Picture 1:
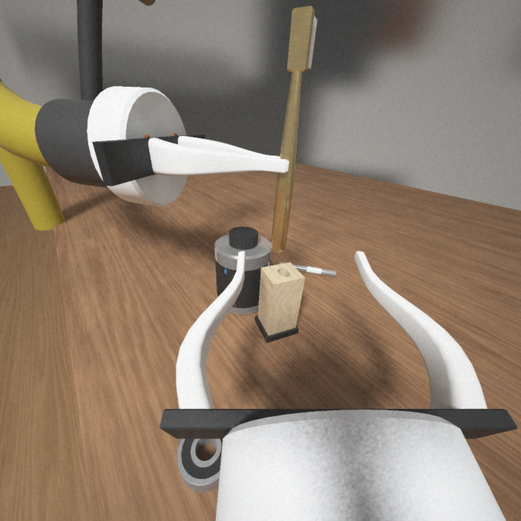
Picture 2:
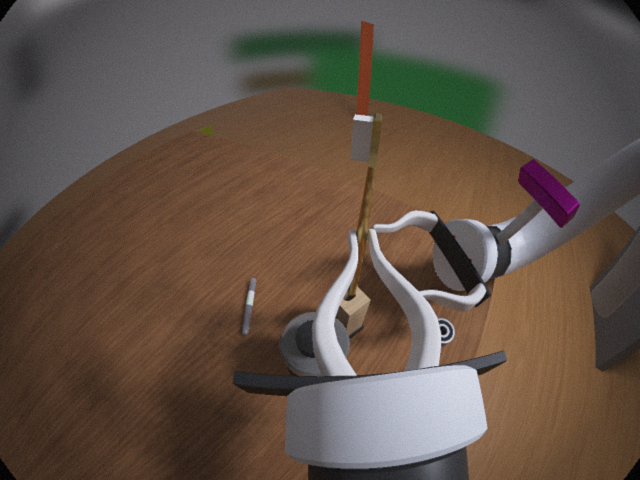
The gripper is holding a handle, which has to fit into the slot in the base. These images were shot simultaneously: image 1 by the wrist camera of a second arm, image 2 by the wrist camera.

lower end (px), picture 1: (277, 251)
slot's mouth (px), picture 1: (283, 272)
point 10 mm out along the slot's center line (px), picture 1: (285, 262)
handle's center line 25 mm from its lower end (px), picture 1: (280, 223)
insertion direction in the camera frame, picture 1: [-0.05, 0.85, 0.52]
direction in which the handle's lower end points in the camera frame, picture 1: [-0.05, 0.85, 0.52]
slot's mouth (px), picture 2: (349, 295)
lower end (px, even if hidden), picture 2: (351, 291)
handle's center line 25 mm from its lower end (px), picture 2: (354, 274)
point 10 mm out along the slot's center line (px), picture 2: (350, 290)
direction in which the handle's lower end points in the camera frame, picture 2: [0.00, 0.70, 0.71]
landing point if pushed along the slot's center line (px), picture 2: (349, 302)
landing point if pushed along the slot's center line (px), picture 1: (275, 270)
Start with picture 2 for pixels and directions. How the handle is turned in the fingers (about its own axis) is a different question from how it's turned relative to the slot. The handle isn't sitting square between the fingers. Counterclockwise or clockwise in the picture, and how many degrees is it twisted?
Clockwise, 13°
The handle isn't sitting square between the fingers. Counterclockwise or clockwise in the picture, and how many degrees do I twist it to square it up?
Counterclockwise, 13°
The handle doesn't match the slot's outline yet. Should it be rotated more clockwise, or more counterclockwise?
It should be rotated more clockwise.
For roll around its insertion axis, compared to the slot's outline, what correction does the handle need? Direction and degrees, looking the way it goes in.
Clockwise 40°
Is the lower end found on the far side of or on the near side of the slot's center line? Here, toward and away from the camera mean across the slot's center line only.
near side
